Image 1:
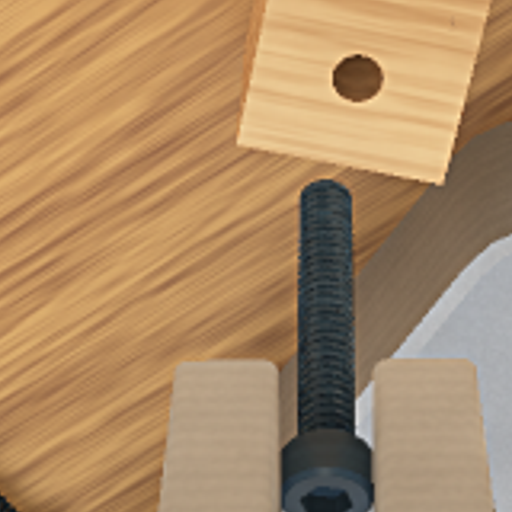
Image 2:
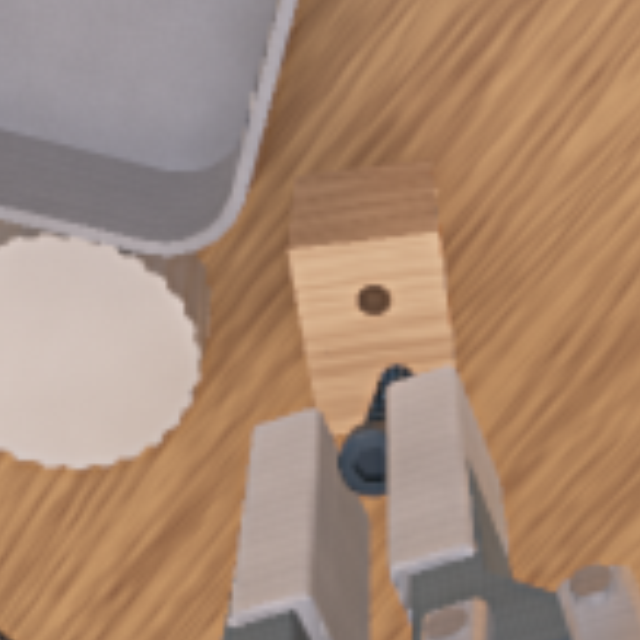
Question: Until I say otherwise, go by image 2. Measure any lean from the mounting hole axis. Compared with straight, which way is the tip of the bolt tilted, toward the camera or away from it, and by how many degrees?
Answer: Away from the camera, 16°

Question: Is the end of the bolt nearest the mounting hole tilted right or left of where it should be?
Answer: right

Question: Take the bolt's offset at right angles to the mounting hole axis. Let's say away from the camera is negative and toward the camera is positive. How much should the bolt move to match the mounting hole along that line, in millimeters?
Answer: -2.0 mm

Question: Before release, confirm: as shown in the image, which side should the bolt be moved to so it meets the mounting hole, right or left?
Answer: Left
